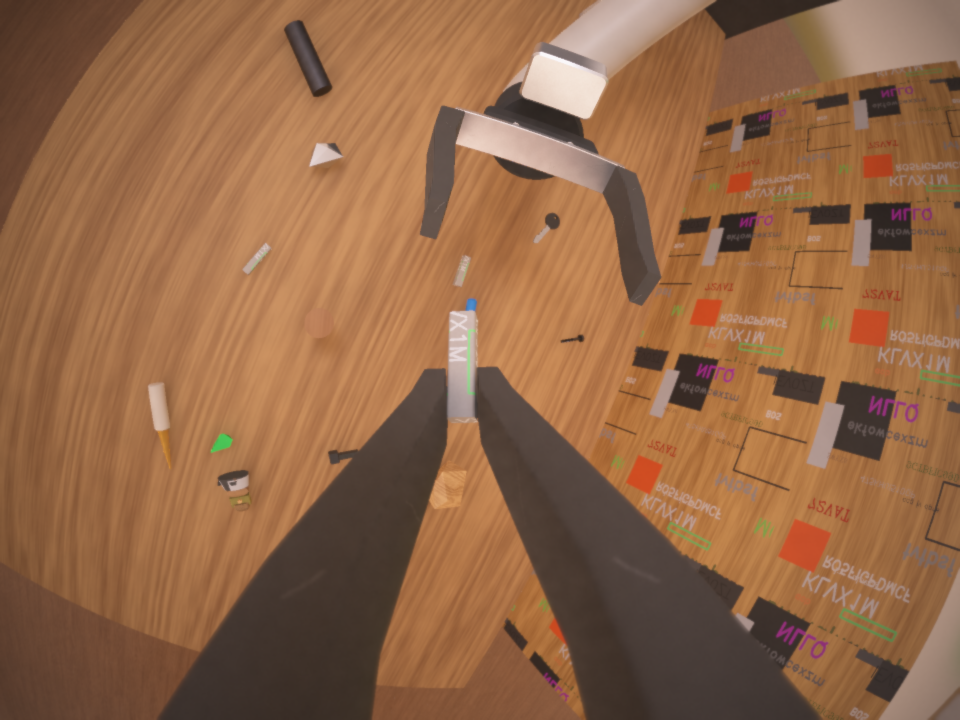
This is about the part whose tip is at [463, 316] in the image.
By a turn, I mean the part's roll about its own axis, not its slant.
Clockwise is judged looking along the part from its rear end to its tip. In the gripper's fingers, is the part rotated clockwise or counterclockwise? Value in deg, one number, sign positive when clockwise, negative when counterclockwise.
-8.5

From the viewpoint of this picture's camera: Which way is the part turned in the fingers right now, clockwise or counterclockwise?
counterclockwise
